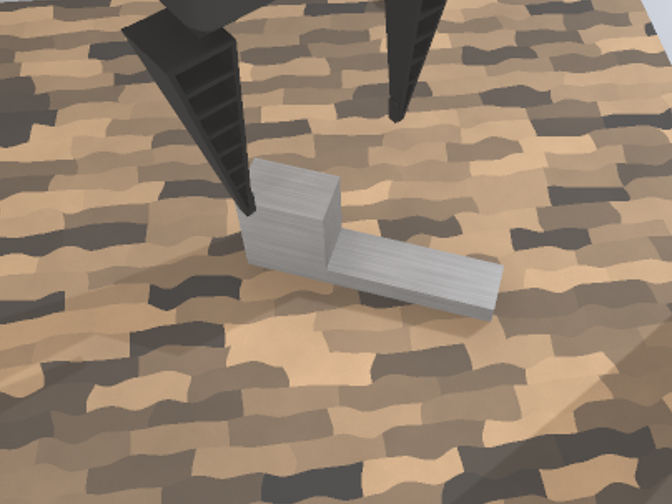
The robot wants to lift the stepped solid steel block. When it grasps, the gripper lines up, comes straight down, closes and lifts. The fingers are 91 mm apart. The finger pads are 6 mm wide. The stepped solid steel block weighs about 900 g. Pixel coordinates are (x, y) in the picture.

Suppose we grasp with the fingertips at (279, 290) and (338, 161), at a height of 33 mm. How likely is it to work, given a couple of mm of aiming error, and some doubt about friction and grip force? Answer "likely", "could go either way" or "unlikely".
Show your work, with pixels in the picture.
Way in: clear.
The fingers overlap it by 24 mm from their tips.
Width at the pads: 29 mm
Once gripped, the pads press on it head-on.
Weight: about 900 g
Center of mass: (331, 238), 11 mm horizontally from the middle of where it's gripped
The pads can hold that.
Answer: likely
